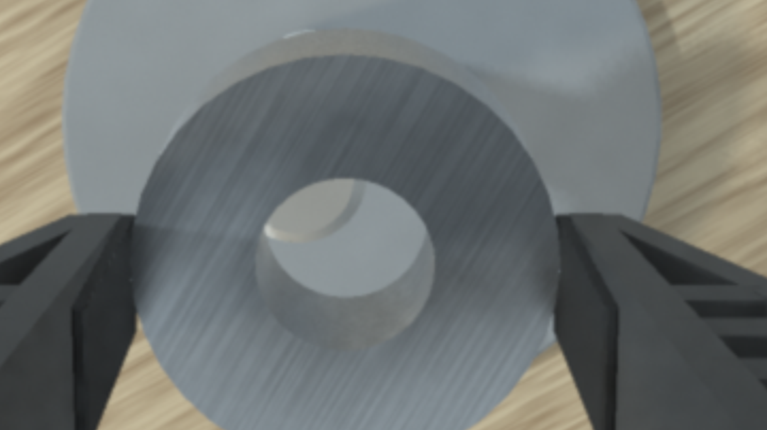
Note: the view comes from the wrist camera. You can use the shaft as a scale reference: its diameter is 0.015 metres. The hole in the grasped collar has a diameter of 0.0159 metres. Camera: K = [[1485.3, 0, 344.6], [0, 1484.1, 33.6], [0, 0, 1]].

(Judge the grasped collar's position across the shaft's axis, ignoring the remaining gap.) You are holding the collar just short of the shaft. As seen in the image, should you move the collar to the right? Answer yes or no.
No
